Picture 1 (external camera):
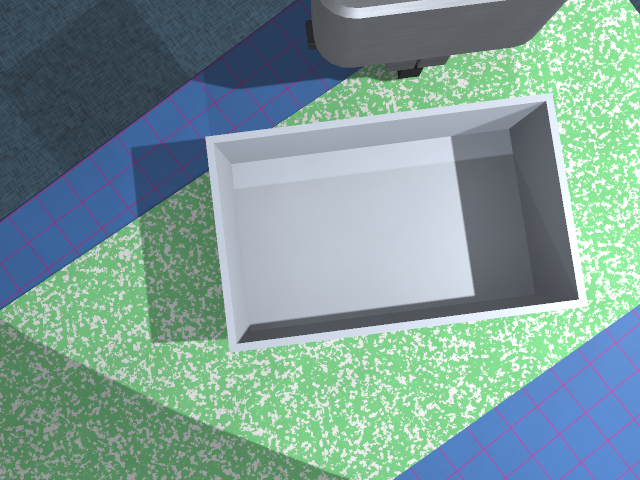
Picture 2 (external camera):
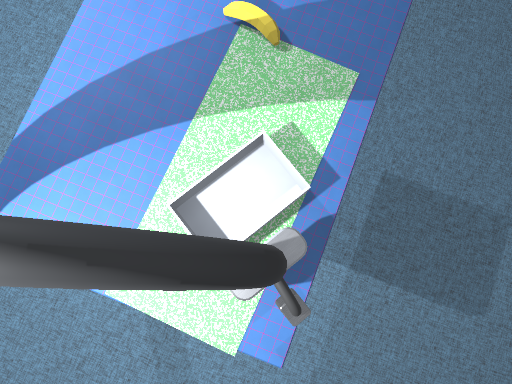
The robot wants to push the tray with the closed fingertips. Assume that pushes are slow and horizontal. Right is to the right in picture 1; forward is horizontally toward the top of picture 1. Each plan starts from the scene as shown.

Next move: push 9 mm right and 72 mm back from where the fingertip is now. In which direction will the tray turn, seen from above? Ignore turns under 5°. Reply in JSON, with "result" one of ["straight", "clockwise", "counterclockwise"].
{"result": "clockwise"}

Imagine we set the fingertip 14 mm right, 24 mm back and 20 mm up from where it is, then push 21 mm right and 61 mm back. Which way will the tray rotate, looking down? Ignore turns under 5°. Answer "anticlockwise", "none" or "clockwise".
clockwise

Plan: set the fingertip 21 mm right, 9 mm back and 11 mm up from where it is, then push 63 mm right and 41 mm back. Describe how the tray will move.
It slides, and turns clockwise by about 10° (seen from above).

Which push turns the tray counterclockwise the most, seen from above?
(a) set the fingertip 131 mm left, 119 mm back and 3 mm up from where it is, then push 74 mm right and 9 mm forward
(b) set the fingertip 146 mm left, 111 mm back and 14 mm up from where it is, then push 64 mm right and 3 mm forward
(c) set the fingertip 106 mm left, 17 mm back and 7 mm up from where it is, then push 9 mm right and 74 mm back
(c)
